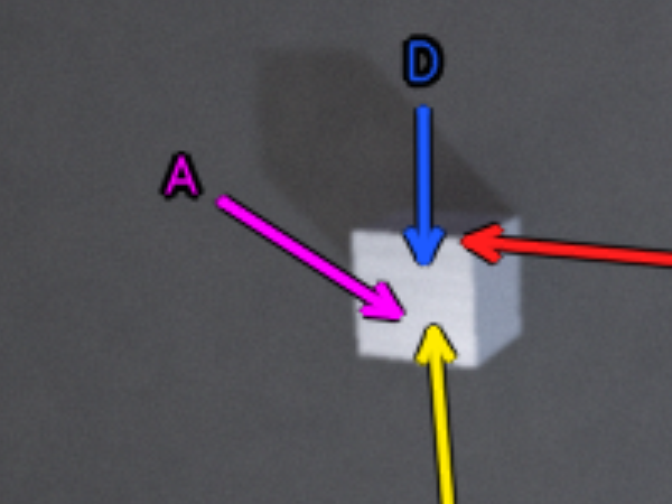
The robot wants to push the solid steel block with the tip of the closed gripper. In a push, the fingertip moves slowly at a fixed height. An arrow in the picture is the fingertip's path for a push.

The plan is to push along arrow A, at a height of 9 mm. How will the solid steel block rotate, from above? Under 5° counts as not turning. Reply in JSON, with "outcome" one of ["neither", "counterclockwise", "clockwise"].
{"outcome": "counterclockwise"}
